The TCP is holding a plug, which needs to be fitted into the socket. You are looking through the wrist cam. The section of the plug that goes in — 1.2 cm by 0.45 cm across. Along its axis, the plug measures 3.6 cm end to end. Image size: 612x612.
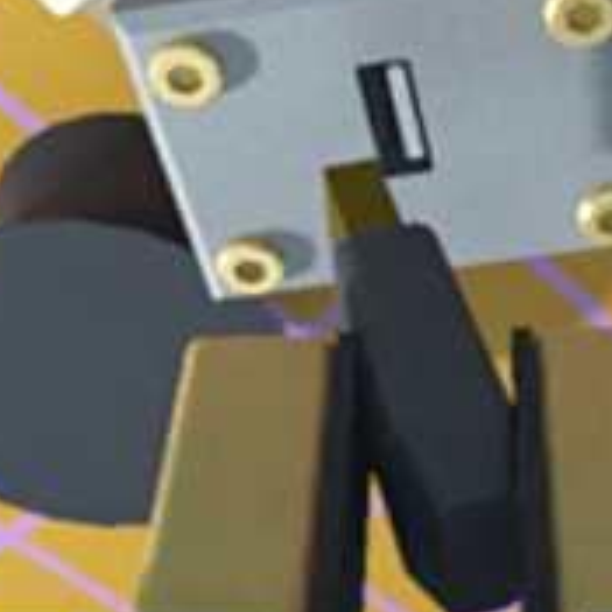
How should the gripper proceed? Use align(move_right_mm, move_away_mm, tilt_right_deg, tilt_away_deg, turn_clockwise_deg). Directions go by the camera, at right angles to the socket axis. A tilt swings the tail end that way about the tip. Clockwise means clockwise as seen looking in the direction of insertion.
align(2.8, -2.8, -15, 4, -8)

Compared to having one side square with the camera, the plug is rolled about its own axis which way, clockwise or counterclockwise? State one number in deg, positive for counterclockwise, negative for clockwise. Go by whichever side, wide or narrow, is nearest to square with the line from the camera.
-12
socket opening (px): [395, 120]
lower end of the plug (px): [354, 220]
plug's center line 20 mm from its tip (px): [415, 383]
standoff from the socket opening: 10.6 mm
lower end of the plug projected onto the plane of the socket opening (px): [361, 144]
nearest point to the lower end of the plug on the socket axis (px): [391, 195]
